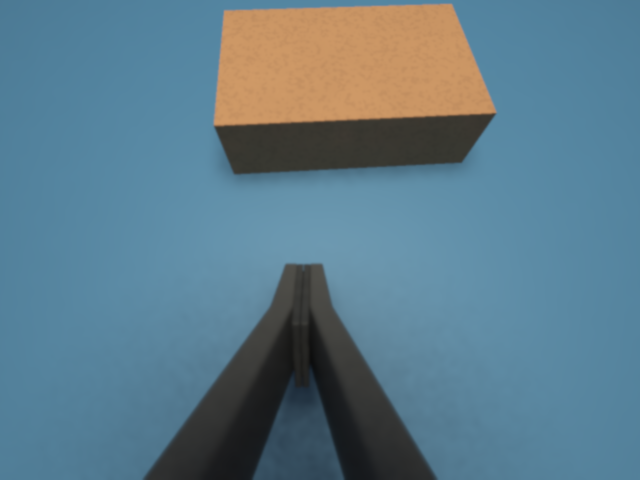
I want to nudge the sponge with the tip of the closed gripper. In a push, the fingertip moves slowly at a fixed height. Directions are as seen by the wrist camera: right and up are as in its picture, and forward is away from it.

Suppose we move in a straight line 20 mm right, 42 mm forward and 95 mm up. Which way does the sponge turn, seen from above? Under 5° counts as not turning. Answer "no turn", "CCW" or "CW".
no turn
